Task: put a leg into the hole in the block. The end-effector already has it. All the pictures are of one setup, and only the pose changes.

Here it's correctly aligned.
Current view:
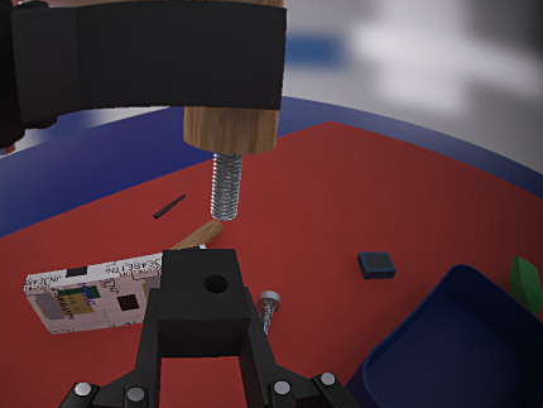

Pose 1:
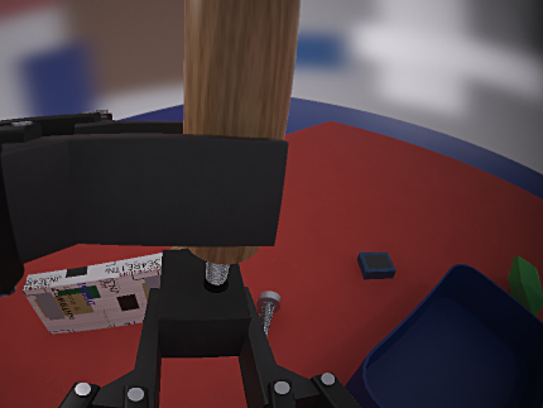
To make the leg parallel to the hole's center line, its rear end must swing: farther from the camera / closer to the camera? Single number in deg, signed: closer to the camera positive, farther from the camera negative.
-11

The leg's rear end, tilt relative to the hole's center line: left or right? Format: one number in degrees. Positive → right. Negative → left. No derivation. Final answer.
1
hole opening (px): [215, 283]
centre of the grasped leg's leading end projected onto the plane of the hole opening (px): [215, 280]
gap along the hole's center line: 2.0 mm

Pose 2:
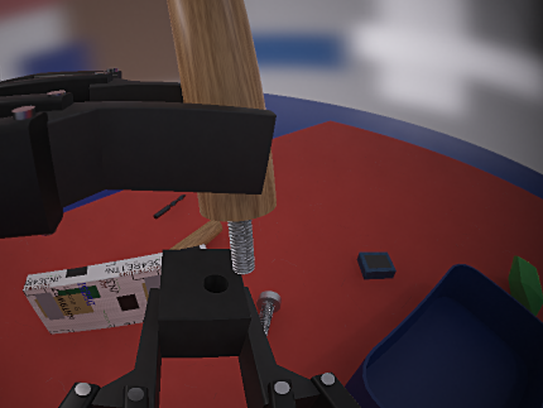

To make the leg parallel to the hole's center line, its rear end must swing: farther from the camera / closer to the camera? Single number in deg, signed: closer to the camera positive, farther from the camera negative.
9

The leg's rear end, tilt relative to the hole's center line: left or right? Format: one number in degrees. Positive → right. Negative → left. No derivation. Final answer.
-12
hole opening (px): [215, 283]
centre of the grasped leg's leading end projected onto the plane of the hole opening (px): [240, 283]
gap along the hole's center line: 7.2 mm

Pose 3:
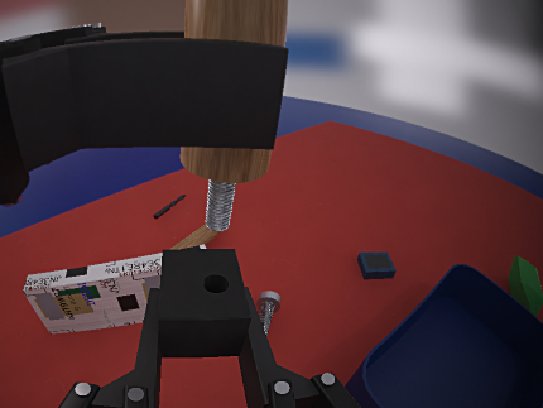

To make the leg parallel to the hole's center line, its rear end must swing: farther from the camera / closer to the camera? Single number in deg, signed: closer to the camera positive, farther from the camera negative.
-7

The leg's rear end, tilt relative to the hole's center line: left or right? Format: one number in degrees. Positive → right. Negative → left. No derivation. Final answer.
2
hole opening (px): [215, 283]
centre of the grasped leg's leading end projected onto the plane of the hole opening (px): [212, 277]
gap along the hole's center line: 23.8 mm

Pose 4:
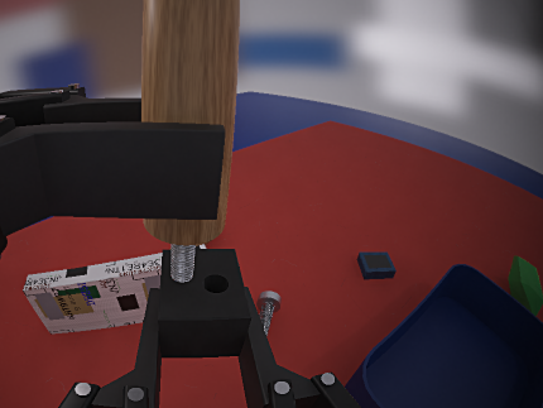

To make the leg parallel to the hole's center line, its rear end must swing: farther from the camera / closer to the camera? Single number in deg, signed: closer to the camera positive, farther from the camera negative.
-1

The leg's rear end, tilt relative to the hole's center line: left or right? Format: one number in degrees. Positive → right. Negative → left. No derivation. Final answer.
1
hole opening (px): [215, 283]
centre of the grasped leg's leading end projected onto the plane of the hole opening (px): [181, 284]
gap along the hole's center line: 4.6 mm
